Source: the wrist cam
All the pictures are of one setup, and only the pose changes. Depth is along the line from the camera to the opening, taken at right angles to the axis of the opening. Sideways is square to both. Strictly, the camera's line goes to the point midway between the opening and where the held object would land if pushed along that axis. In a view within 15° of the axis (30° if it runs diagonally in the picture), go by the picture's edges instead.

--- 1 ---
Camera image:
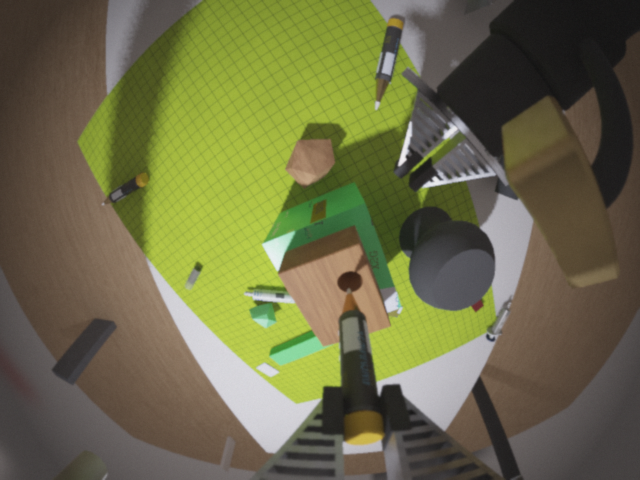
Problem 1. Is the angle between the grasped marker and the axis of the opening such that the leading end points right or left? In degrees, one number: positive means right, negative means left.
0

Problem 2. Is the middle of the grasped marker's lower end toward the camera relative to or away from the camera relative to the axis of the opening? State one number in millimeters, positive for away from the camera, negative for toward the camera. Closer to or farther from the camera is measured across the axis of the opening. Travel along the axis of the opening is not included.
-1.3

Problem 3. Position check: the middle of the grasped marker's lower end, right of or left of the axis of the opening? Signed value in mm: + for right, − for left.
-1.5

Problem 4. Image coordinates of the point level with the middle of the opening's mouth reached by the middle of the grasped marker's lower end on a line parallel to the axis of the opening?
[347, 280]

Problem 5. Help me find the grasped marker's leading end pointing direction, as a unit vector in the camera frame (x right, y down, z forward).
[0.03, -0.41, 0.91]

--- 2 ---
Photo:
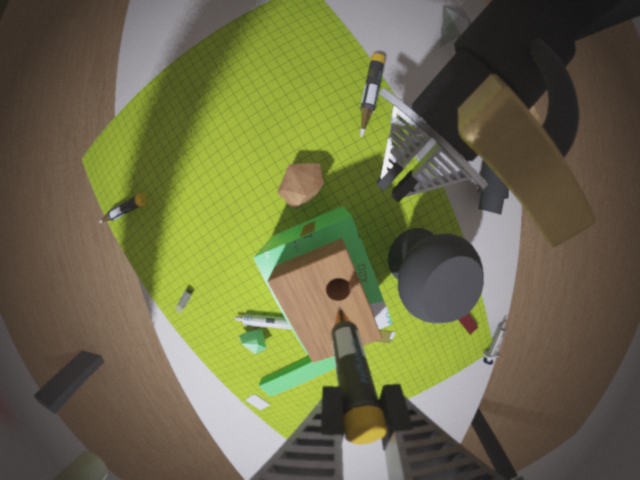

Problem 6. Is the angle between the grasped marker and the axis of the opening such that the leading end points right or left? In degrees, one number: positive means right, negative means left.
-2

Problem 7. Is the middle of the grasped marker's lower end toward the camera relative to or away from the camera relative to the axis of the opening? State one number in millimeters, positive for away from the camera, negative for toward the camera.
8.6

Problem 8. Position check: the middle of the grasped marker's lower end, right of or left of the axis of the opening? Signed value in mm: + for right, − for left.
-1.3

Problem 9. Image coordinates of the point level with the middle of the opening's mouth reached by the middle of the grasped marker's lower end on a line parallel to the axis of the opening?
[338, 300]

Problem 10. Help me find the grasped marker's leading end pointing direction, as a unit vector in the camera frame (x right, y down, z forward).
[-0.04, -0.25, 0.97]

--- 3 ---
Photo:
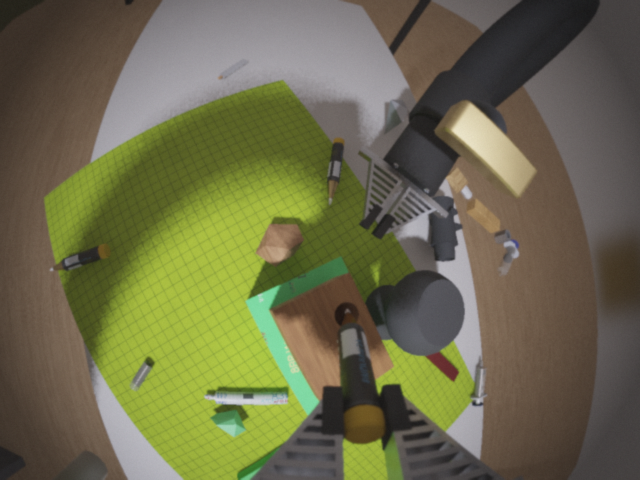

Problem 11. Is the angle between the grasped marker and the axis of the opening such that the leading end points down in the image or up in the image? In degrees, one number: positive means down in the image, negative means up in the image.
-29

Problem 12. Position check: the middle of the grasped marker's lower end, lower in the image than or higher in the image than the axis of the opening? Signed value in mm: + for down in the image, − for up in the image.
-3.6

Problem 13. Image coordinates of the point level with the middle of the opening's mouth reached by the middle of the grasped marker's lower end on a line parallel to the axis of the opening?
[346, 309]

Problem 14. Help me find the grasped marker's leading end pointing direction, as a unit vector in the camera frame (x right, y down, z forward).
[0.03, -0.22, 0.97]

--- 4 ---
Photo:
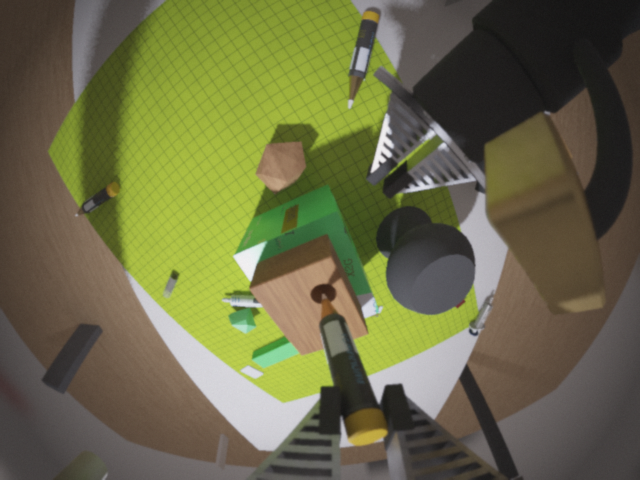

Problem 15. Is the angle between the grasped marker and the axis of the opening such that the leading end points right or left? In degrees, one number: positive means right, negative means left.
-7

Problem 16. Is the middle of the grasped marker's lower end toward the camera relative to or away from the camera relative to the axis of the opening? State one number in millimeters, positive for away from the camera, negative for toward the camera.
-2.5

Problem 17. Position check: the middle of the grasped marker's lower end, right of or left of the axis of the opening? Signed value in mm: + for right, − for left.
-0.2

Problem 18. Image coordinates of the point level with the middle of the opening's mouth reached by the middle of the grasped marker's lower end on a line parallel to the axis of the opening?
[323, 291]

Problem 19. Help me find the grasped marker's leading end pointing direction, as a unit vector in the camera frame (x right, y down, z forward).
[-0.16, -0.37, 0.92]

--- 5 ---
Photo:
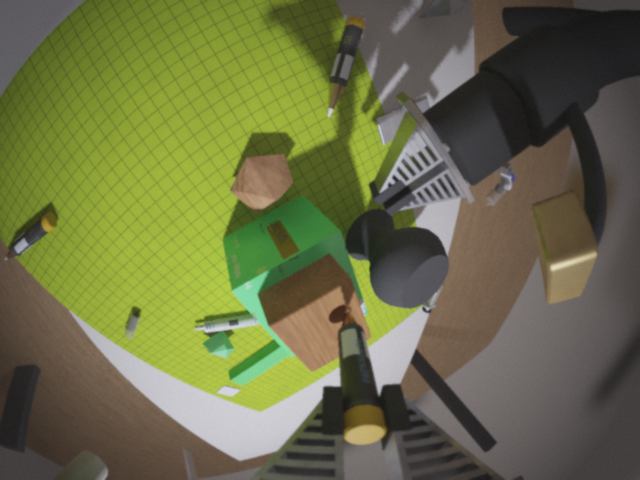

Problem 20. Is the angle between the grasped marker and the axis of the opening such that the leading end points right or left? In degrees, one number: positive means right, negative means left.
13

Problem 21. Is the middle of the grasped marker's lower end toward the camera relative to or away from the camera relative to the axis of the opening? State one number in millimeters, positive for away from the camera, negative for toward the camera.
-1.2

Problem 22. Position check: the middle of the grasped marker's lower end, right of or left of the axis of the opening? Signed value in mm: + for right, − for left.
5.6

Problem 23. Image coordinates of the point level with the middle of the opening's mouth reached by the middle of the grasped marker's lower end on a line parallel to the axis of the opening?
[346, 308]

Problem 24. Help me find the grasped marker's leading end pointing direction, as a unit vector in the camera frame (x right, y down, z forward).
[0.03, -0.22, 0.97]

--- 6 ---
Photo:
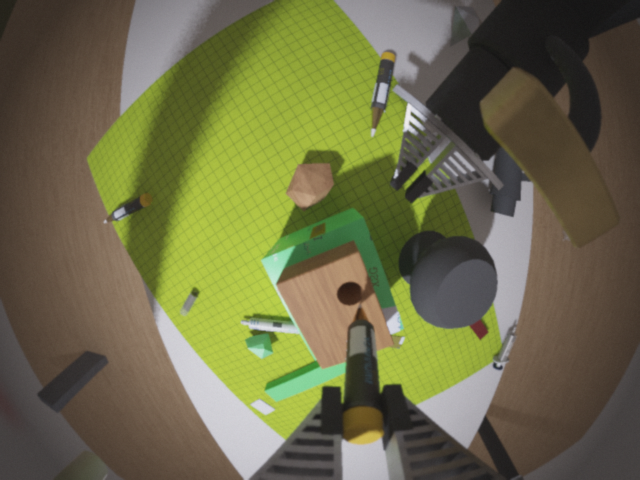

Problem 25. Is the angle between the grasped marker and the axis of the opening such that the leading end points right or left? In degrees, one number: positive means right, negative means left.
6

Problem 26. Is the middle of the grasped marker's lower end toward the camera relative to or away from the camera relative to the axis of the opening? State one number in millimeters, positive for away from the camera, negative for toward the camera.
9.3

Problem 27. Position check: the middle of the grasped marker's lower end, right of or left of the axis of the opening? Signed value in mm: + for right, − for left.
4.9

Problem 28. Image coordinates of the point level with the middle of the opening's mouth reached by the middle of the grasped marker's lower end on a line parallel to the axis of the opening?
[359, 303]

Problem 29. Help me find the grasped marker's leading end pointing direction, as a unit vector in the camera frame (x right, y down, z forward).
[0.12, -0.27, 0.96]

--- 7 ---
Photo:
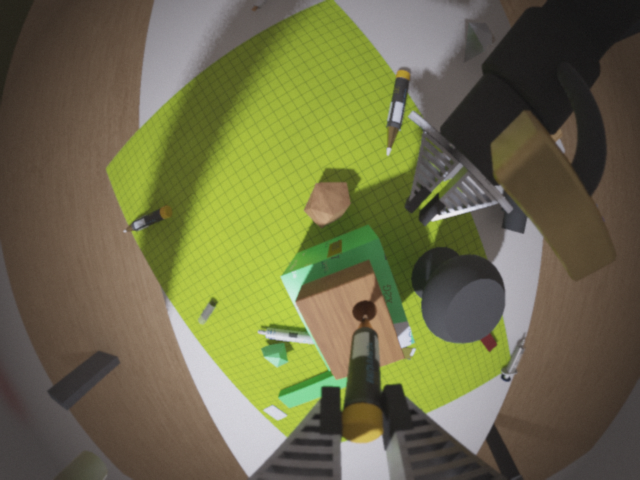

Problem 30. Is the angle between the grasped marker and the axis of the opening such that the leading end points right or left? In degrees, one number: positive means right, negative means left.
4

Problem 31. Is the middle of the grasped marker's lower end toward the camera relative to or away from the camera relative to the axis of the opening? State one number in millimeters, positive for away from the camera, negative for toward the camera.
0.4

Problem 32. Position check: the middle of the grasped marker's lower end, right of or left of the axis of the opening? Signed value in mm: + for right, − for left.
-0.1

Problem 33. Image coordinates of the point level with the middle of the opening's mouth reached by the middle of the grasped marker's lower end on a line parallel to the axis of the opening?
[364, 311]

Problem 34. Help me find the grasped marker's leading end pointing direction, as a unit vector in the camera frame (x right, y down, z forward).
[0.17, -0.16, 0.97]

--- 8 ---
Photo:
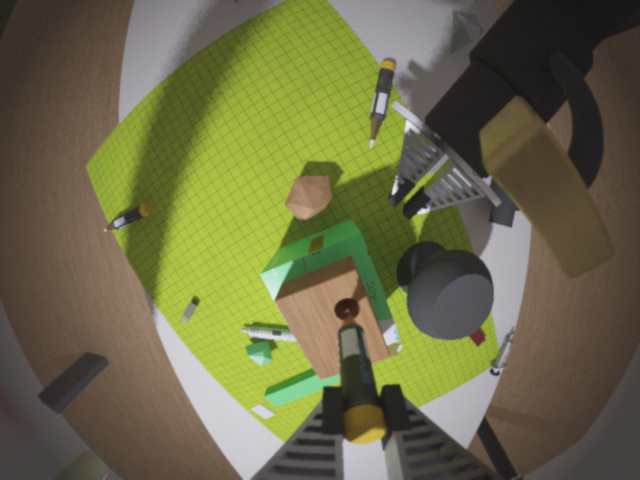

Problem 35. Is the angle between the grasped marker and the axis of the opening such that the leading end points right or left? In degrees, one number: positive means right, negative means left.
0

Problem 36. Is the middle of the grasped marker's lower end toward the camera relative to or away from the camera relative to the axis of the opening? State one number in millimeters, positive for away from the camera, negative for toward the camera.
0.0

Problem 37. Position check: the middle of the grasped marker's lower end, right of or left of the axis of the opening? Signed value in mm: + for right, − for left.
0.0

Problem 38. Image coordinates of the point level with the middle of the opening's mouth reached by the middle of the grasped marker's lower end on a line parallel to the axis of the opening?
[347, 309]

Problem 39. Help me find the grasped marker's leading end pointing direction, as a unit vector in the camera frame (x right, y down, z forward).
[0.03, -0.22, 0.97]
